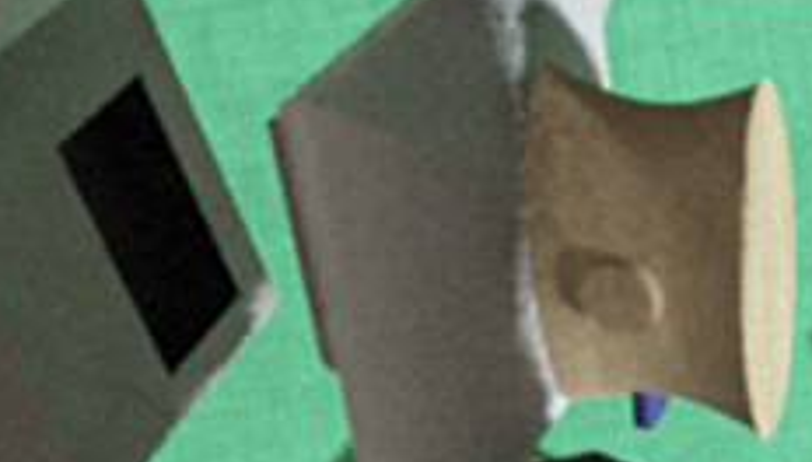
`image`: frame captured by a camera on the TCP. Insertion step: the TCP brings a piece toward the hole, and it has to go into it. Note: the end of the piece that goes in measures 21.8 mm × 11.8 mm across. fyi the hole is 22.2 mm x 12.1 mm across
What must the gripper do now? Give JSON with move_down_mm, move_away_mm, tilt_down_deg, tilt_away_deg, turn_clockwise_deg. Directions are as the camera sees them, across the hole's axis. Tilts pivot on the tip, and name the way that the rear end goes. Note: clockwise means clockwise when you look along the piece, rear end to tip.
{"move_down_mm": 0.1, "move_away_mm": -0.1, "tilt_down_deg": -12, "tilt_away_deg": -1, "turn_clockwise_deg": -2}

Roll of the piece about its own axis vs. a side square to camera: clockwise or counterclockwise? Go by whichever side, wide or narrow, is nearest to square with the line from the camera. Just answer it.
counterclockwise

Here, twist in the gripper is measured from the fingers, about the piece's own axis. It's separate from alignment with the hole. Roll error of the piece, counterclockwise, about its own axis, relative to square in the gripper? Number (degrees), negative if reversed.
22.0

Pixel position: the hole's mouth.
(154, 225)

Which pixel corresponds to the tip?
(334, 207)

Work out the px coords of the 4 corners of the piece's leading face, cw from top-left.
(265, 120), (348, 50), (393, 282), (320, 361)

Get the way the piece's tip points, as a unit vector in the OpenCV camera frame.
[-0.79, -0.06, 0.61]

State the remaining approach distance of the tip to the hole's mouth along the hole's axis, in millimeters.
17.6 mm

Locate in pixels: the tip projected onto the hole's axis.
(333, 208)

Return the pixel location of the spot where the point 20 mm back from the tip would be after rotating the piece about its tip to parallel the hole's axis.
(579, 181)

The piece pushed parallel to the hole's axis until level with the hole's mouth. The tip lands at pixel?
(155, 224)
